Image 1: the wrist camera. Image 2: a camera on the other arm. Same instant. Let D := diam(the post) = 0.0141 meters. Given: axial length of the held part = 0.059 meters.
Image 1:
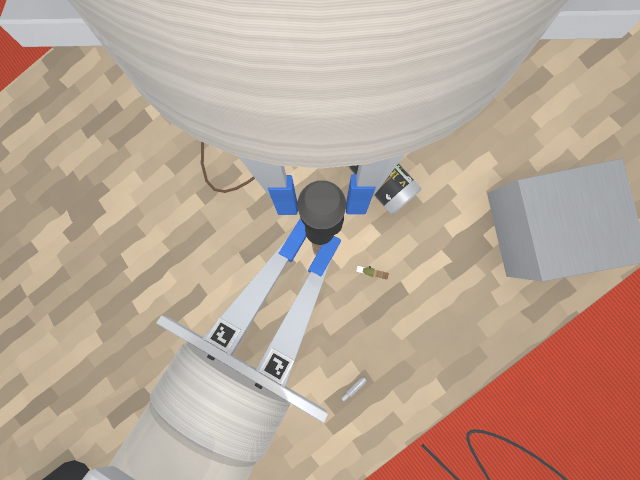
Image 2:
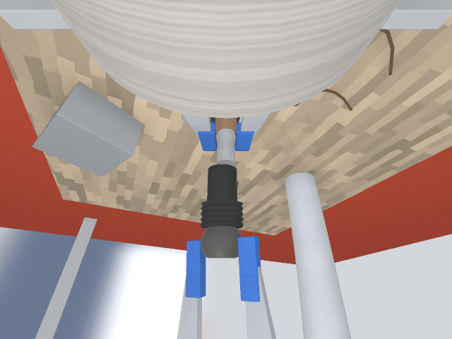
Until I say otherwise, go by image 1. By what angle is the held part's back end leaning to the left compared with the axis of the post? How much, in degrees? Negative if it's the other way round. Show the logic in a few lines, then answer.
Leading end at (319, 230)
50 mm back along its center line: (321, 204)
If it were straight, that would be at (319, 209)
The difference has a component of 2.7 px to the right
At about 1.83 px/mm, that's 2.7 / 1.83 = 1.5 mm
Its back end leans asin(1.5 / 50) = 2° that way, so its leading end points to the left
Final answer: -2
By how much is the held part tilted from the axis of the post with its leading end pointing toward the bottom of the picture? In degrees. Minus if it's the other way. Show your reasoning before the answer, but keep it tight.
Leading end at (319, 230)
50 mm back along its center line: (321, 204)
If it were straight, that would be at (319, 209)
The difference has a component of 4.6 px toward the top of the picture
At about 1.75 px/mm, that's 4.6 / 1.75 = 2.6 mm
Its back end leans asin(2.6 / 50) = 3° that way, so its leading end points toward the bottom of the picture
Final answer: 3
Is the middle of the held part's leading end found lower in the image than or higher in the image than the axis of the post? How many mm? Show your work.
Leading end at (319, 230), post at (320, 225)
Gap along the axis ≈ 7.0 mm
Pushed straight on, it lands at (320, 233)
Its miss has a component of 7.9 px toward the bottom of the picture
Scale that way ≈ 1.34 px/mm
Offset = 7.9 / 1.34 = 5.9 mm
Final answer: lower, 5.9 mm
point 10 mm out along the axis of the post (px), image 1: (320, 221)
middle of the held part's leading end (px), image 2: (222, 169)
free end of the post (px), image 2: (225, 164)
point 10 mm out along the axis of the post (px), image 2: (225, 176)
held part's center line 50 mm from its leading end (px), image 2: (221, 242)
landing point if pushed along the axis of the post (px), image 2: (222, 160)
